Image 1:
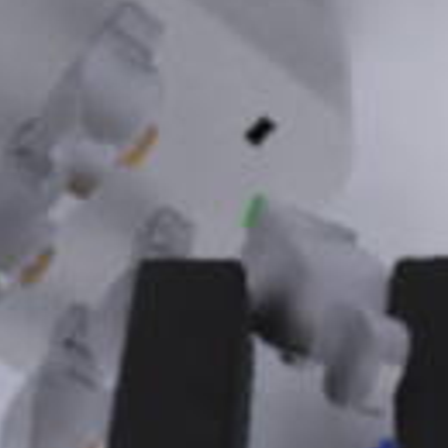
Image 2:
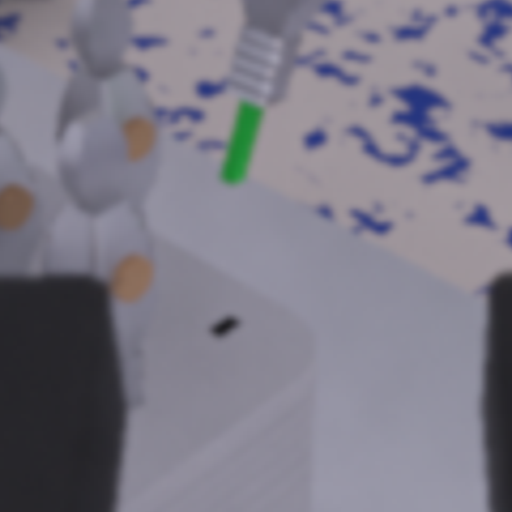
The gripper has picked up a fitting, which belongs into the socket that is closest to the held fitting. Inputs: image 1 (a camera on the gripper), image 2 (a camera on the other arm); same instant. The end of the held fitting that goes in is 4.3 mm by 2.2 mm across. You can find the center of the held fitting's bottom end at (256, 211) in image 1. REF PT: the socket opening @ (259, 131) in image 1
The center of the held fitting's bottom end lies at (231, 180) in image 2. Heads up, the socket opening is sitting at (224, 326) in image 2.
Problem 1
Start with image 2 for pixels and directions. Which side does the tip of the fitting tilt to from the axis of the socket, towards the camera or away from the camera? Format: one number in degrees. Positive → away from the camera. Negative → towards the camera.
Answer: -16
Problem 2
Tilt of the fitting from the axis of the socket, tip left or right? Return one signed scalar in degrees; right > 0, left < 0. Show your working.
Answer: Tip at (231, 180)
20 mm back along its center line: (268, 44)
If it were straight, that would be at (230, 55)
The difference has a component of 38.6 px right
At about 7.51 px/mm, that's 38.6 / 7.51 = 5.1 mm
Its rear end leans asin(5.1 / 20) = 15° that way, so its tip points left
Final answer: -15
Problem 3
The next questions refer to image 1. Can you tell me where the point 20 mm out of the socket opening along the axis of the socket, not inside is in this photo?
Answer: (251, 201)
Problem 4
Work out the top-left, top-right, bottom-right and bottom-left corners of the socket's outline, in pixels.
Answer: (262, 114), (277, 125), (257, 148), (242, 137)
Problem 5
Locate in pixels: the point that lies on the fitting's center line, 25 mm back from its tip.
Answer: (297, 267)
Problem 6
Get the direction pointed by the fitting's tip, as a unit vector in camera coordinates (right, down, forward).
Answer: [-0.27, -0.29, 0.92]
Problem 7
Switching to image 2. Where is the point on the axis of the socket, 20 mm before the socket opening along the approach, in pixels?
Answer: (223, 216)
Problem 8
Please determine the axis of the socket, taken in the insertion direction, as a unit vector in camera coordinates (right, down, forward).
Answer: [-0.05, 0.78, 0.62]
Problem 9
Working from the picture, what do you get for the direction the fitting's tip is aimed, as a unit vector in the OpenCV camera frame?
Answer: [-0.28, 0.89, 0.35]
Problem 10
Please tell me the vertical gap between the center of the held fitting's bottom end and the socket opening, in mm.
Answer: 25.1
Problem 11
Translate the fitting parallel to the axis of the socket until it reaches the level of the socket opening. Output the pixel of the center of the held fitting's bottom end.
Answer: (233, 320)
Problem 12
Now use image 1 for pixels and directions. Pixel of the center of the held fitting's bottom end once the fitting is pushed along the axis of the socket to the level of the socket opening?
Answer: (267, 122)
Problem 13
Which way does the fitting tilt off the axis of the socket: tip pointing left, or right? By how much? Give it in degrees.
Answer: 11° left
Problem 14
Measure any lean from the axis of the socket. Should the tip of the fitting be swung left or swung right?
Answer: It should be swung right.
